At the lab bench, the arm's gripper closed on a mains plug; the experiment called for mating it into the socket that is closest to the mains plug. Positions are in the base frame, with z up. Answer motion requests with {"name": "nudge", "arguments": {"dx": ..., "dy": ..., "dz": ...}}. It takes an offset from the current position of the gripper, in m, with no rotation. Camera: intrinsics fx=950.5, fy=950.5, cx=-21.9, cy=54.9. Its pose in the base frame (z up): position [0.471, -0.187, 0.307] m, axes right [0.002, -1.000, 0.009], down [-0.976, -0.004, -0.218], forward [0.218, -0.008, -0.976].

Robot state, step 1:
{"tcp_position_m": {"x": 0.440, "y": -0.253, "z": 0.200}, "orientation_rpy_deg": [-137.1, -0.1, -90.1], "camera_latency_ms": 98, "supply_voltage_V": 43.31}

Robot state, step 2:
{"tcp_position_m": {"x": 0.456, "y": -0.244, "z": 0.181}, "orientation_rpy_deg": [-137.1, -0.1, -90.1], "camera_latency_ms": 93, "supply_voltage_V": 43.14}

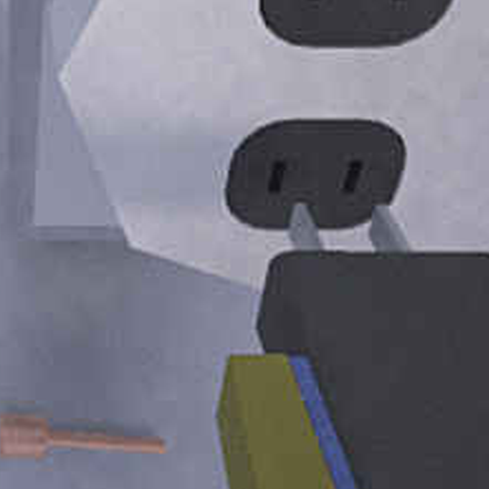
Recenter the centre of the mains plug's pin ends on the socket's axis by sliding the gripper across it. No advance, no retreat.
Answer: {"name": "nudge", "arguments": {"dx": 0.000, "dy": 0.000, "dz": 0.000}}
